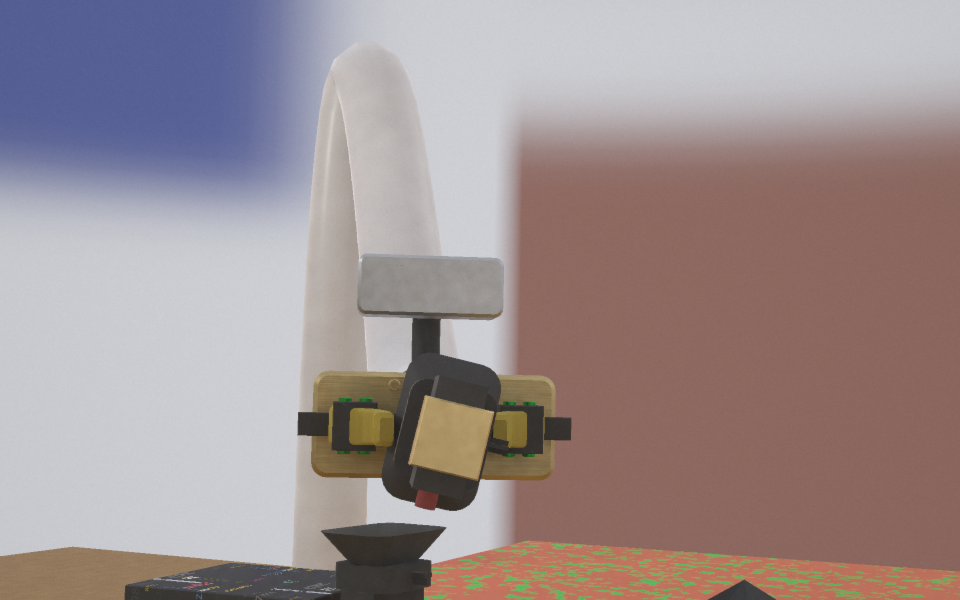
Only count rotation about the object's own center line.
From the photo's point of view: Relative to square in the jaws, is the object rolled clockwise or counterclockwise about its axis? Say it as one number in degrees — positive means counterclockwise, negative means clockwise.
-12
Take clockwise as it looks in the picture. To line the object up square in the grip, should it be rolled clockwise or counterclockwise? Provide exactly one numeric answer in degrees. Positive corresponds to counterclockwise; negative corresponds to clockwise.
12
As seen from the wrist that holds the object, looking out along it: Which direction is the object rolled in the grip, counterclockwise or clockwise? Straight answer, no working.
Counterclockwise
